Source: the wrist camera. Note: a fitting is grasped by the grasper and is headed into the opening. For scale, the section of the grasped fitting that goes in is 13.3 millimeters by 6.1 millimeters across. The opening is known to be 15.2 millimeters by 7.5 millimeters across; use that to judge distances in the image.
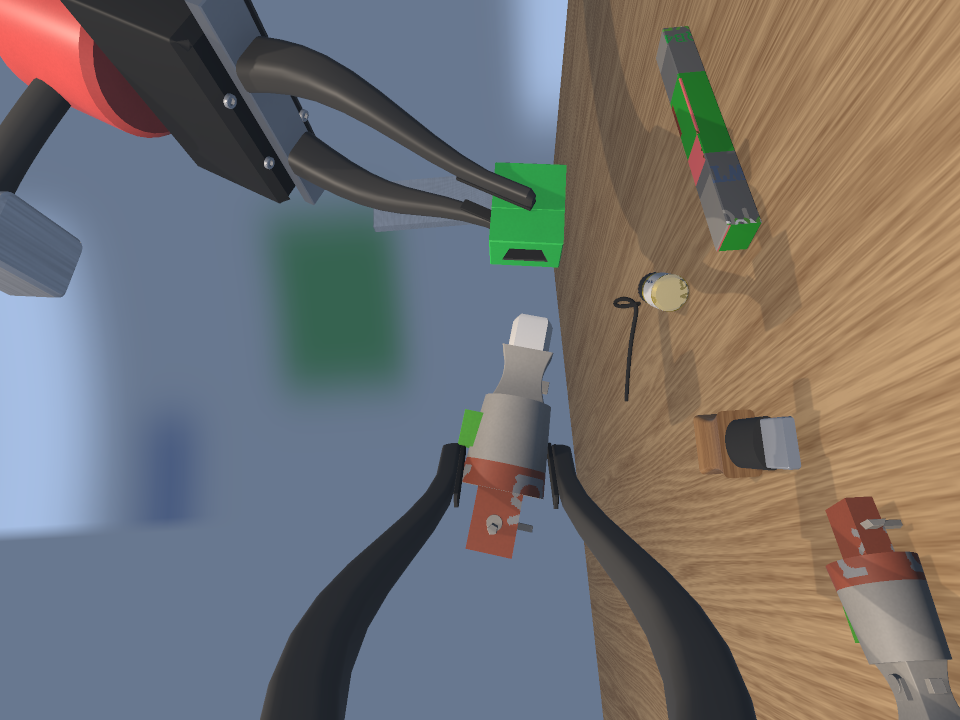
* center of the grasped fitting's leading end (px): (534, 318)
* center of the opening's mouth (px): (525, 255)
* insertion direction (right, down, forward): [0.08, -0.95, 0.30]
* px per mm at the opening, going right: 2.9
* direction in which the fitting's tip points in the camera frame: [0.20, -0.95, 0.22]
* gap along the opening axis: 24.4 mm
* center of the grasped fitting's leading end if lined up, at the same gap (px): (521, 320)
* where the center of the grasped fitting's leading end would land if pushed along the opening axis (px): (537, 252)
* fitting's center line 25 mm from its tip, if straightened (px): (530, 392)
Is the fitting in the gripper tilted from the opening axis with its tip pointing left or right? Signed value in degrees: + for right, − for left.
7.4
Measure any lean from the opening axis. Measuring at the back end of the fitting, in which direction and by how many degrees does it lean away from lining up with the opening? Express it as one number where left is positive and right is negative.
+7.4°
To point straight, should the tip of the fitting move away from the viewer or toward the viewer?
away
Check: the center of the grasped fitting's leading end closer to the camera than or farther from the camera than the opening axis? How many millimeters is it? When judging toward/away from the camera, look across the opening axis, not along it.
2.5 mm closer
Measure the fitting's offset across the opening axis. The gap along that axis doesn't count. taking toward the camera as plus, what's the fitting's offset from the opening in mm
+2.5 mm
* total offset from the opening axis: 4.9 mm
